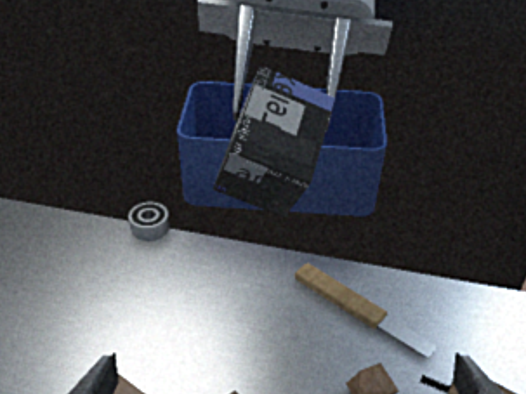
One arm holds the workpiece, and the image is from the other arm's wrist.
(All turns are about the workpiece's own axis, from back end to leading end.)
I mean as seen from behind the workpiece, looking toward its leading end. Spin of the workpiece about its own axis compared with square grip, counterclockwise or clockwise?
Counterclockwise

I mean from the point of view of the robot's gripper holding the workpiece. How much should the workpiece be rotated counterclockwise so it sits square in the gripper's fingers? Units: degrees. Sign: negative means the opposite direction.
-14.5

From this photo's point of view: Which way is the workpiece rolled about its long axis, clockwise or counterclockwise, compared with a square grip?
Clockwise

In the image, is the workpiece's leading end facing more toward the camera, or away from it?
Toward

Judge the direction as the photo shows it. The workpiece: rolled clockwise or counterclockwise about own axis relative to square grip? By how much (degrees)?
14.5° clockwise
